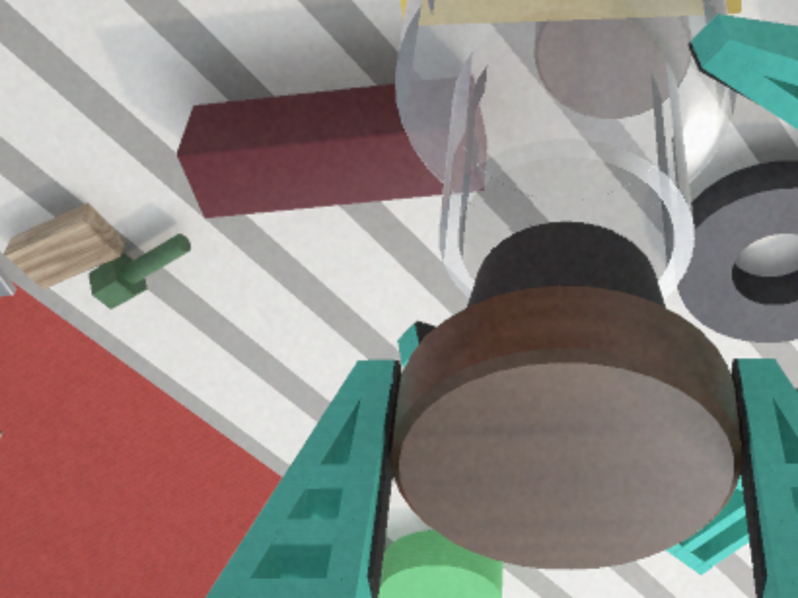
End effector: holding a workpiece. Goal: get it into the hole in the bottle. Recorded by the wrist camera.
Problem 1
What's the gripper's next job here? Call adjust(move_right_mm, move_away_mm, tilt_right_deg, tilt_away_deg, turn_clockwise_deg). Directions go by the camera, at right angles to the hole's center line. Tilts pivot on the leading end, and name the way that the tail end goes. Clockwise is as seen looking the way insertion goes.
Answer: adjust(0.0, 0.0, 0, 0, 0)
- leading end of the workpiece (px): (566, 291)
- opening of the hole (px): (566, 243)
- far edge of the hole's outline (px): (566, 320)
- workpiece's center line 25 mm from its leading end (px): (566, 445)
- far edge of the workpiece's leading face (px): (566, 354)
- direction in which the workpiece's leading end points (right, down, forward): [0.01, -0.73, 0.68]
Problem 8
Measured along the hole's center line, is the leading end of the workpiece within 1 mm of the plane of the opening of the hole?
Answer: no
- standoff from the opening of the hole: 9.1 mm
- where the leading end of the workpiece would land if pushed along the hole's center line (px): (566, 243)
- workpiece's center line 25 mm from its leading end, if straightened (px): (566, 445)
